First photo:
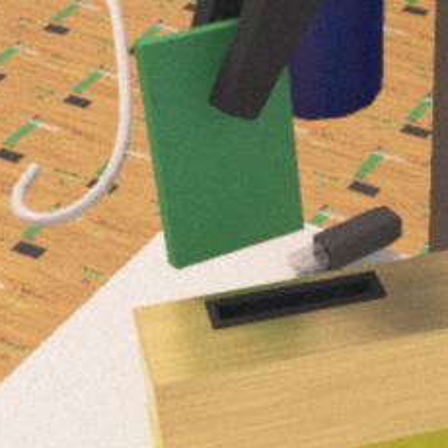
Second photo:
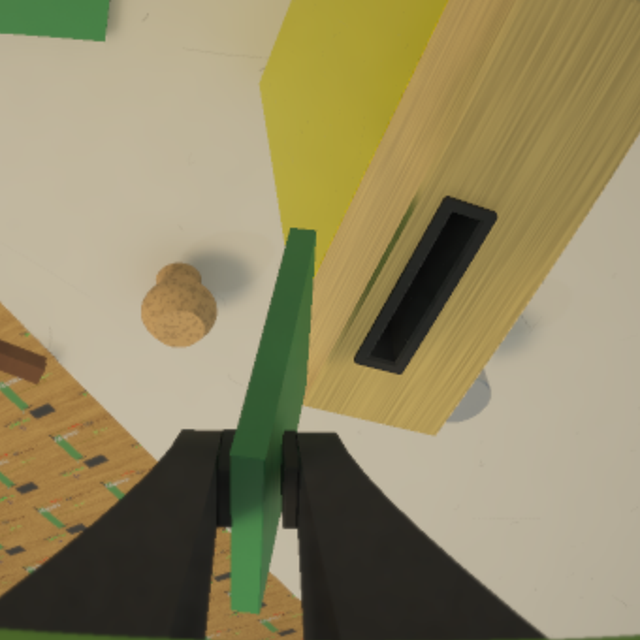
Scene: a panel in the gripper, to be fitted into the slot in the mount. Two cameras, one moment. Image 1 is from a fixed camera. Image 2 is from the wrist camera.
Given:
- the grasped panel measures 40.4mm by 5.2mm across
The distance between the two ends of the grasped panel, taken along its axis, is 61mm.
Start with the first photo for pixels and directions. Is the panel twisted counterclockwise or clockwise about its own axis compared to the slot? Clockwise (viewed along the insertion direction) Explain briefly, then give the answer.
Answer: Across its tip, its midline runs from [172, 267] to [300, 227]
Matched to the slot, that would run from [165, 259] to [308, 234]
So it's rolled about 18° counterclockwise
Final answer: Counterclockwise
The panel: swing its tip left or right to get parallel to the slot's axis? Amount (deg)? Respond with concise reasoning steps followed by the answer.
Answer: Tip at [238, 247]
50 mm back along its center line: [214, 70]
If it were straight, that would be at [221, 83]
The difference has a component of 6.3 px left
At about 3.91 px/mm, that's 6.3 / 3.91 = 1.6 mm
Its rear end leans asin(1.6 / 50) = 2° that way, so its tip points right
Final answer: Left, 2°
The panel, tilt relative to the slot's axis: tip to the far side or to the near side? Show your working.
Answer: If it were straight, the panel would be seen about 57° from end-on
It's seen about 67° from end-on
Its rear end leans 67 - 57 = 10° to the far side, so its tip points to the near side
Final answer: Near side
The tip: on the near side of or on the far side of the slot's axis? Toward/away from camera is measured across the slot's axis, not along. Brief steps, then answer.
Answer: The first photo: tip at [238, 247], slot at [295, 297]
The second photo: tip at [299, 310], slot at [422, 293]
Let g be the gap along the axis, d the offset away from the first photo's camera, and s the offset to the right in the first photo
s ≈ -14.4 mm
In the first photo it looks 15.1 mm out along the axis: 0.81 g + 0.58 d + 0.01 s = 15.1
In the second photo it looks -2.0 mm out along the axis: 0.66 g - 0.53 d - 0.53 s = -2.0
Solving: g = 3.1 mm, d = 22.0 mm
Final answer: Far side
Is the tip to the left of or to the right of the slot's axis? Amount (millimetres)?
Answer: Left, 14.4 mm
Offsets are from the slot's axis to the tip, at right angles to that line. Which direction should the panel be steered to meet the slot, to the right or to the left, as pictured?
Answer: It should be steered to the right.
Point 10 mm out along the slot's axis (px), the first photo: [293, 266]
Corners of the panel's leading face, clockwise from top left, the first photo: [168, 265], [295, 224], [304, 229], [176, 270]
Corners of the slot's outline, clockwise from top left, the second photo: [452, 213], [480, 222], [395, 364], [369, 357]
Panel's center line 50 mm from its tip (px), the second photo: [258, 490]
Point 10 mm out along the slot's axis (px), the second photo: [429, 325]
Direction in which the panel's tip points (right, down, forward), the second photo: [0.19, -0.65, 0.74]
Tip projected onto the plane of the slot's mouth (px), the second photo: [298, 300]
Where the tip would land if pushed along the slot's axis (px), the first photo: [238, 256]
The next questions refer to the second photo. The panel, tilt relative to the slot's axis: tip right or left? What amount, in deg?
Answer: Right, 9°
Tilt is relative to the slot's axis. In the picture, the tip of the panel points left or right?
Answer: right
